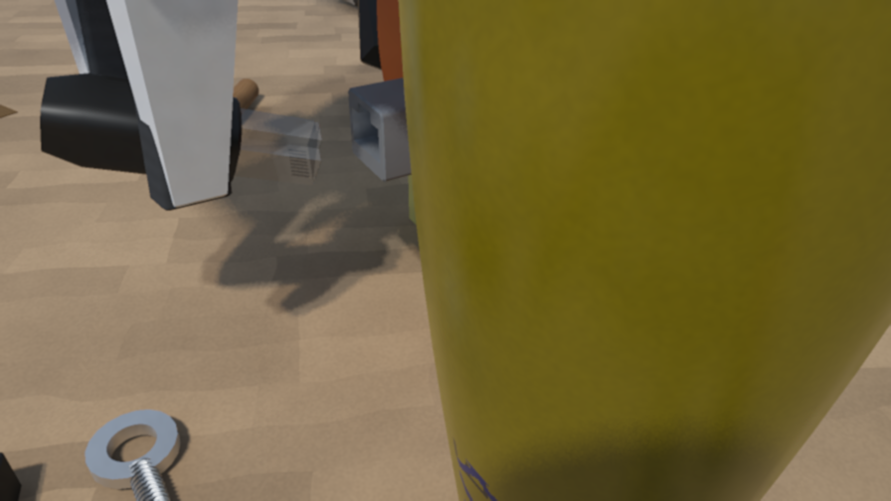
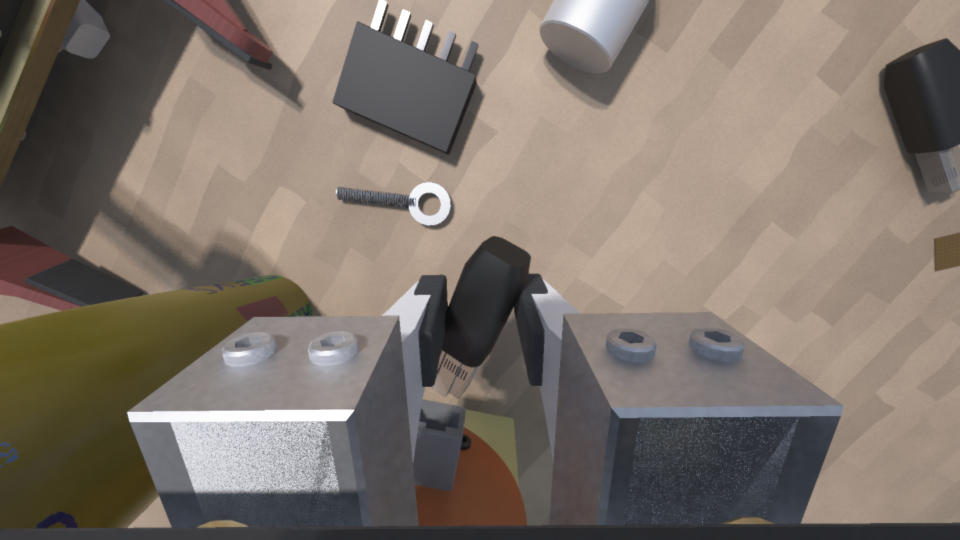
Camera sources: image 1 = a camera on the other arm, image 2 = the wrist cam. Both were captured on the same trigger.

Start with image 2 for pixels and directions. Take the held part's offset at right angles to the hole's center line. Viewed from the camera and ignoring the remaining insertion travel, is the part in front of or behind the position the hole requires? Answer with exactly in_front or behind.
behind

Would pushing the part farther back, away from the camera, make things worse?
Yes

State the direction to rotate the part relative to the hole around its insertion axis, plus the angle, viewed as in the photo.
counterclockwise, 20°

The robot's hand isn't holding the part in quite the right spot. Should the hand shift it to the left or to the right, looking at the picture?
It should shift it to the left.

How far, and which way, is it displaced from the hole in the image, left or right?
0.8 mm right

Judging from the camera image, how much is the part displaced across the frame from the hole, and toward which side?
0.8 mm toward the right

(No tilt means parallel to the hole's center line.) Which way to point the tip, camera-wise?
Toward the camera.

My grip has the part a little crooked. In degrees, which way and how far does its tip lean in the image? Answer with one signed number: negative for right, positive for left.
10°
